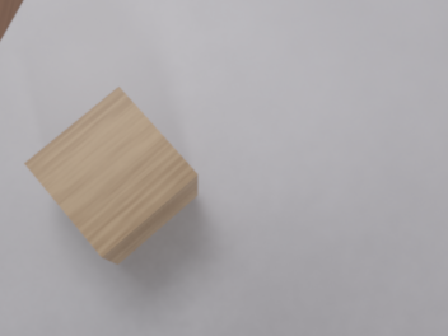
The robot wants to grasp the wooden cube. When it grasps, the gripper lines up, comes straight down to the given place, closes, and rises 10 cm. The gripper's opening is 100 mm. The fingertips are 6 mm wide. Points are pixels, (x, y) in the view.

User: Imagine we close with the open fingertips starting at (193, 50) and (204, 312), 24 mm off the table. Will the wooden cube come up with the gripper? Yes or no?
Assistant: No
